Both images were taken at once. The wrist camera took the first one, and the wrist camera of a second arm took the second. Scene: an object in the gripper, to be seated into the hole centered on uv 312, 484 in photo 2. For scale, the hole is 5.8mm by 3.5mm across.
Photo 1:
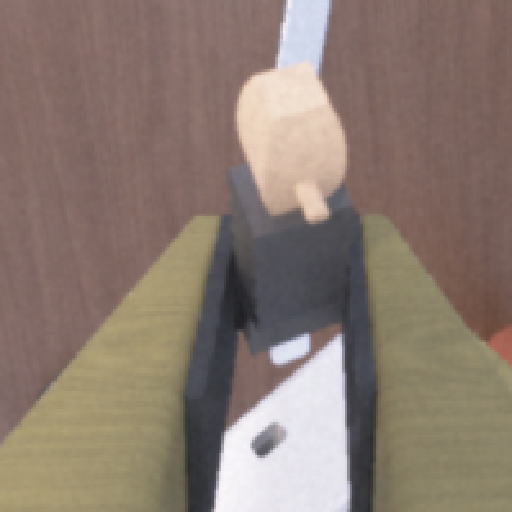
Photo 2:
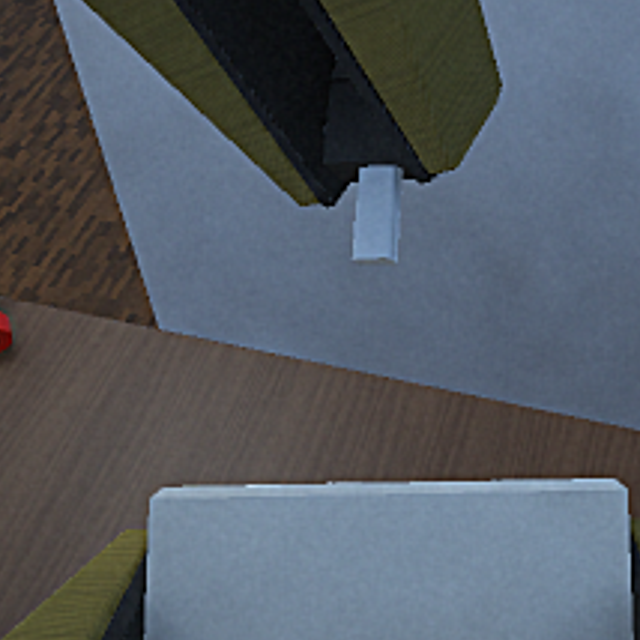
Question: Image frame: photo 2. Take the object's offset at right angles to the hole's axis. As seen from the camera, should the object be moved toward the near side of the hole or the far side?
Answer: near
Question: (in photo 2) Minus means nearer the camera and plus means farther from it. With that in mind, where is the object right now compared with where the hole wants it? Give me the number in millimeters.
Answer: +3 mm
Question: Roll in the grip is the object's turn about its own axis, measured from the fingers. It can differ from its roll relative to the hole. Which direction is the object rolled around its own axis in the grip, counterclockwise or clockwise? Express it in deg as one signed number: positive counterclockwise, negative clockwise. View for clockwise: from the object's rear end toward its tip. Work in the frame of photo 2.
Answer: 21
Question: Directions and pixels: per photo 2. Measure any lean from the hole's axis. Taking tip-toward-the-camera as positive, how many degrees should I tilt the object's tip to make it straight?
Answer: -4 degrees
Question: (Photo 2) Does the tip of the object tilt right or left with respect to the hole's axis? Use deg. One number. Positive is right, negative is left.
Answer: -4
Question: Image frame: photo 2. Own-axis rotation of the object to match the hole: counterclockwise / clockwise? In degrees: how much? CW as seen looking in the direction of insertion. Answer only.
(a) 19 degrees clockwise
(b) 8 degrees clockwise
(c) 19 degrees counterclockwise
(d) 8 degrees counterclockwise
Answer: c
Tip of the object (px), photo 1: (289, 350)
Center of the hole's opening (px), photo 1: (268, 439)
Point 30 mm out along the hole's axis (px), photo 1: (264, 394)
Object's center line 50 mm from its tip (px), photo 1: (291, 147)
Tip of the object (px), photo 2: (374, 261)
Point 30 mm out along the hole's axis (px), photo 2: (315, 219)
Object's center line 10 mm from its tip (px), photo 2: (380, 182)
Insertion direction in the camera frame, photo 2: [0.02, 0.99, -0.16]
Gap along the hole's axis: 26 mm
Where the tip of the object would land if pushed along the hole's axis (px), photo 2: (373, 482)
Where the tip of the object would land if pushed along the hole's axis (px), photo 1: (288, 394)
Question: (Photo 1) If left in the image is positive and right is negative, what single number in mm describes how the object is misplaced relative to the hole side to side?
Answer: -3 mm
